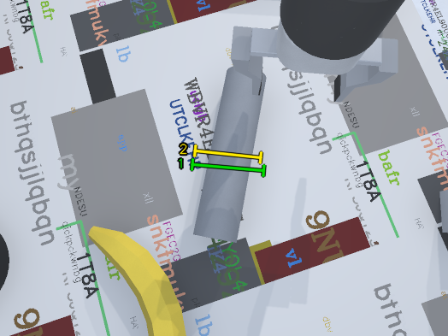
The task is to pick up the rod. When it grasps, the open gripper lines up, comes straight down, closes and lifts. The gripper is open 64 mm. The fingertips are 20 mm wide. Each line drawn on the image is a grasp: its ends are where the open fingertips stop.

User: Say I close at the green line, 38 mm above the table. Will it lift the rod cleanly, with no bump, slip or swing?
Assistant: No.
